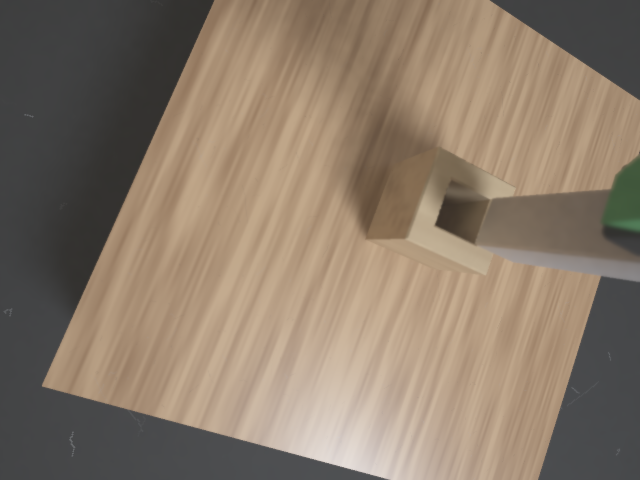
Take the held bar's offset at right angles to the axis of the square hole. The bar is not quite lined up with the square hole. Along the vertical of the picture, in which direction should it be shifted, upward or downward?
Upward
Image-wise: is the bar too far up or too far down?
Too far down
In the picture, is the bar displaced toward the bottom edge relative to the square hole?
Yes
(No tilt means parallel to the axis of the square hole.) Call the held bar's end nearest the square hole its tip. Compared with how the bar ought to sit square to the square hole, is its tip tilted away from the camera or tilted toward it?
Away from the camera
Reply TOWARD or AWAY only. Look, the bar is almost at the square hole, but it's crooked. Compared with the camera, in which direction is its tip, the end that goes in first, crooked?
AWAY
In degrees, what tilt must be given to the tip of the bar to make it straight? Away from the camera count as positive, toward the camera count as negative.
-3°
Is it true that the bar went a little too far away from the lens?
Yes
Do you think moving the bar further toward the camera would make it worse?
No
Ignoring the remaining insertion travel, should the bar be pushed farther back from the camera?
No.
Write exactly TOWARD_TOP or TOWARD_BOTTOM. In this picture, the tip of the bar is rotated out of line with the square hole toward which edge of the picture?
TOWARD_TOP
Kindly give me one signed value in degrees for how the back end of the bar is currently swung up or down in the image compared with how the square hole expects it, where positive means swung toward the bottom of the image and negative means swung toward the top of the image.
+3°
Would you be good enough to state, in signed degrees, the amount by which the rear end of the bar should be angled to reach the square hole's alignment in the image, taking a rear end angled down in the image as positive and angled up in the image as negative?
-3°
